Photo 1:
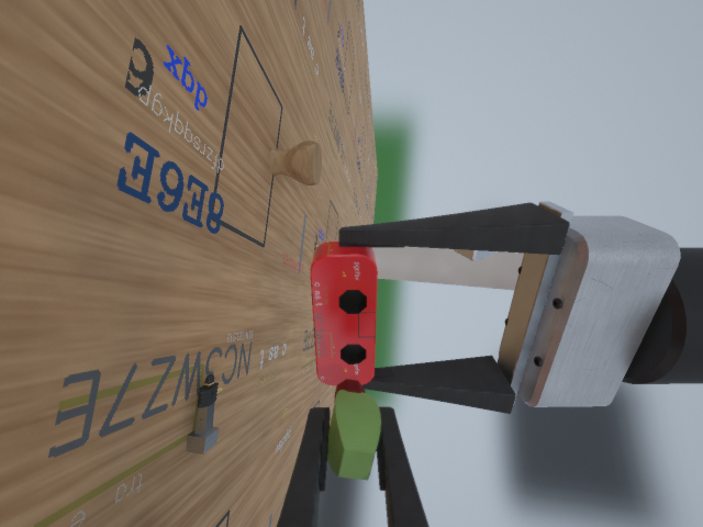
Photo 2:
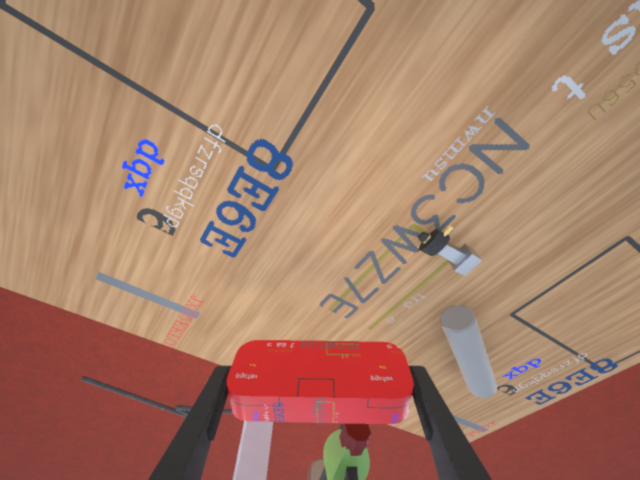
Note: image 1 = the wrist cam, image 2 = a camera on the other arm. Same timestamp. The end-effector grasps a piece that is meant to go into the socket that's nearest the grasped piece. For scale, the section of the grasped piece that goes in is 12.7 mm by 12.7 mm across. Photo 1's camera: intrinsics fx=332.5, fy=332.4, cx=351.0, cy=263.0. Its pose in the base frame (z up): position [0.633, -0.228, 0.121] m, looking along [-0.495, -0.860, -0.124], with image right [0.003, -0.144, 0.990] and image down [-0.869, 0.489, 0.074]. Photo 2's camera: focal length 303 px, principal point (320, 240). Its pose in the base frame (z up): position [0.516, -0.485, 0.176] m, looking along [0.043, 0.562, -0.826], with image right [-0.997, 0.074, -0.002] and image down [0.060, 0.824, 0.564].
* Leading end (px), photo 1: (349, 391)
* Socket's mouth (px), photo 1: (353, 354)
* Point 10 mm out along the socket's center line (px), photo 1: (353, 368)
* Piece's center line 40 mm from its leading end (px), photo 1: (356, 464)
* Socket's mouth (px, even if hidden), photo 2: (356, 400)
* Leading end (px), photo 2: (358, 428)
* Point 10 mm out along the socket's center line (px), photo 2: (355, 414)
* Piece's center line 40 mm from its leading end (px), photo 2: (337, 478)
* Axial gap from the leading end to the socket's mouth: 22.5 mm
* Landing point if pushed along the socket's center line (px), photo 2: (360, 396)
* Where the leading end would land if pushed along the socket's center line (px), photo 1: (349, 357)
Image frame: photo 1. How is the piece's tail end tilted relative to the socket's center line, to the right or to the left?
Right
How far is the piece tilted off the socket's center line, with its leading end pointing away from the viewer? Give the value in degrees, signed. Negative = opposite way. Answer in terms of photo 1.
13
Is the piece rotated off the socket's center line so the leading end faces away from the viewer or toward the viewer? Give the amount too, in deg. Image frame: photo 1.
Away, 13°
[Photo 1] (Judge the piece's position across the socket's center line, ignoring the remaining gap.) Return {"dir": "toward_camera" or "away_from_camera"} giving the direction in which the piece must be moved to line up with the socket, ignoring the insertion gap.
{"dir": "toward_camera"}
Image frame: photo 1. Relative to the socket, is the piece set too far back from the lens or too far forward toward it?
Too far back from the lens, 1.8 mm.
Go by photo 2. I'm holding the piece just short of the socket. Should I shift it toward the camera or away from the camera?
I should shift it toward the camera.
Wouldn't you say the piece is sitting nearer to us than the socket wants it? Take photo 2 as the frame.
No
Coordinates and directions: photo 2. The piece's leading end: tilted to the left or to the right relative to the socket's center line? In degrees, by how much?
Right, 12°
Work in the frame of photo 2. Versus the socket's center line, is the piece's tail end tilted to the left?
Yes
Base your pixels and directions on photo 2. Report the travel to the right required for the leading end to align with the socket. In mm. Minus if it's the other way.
-1.5
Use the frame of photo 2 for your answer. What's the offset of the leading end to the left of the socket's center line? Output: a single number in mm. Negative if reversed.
-1.5
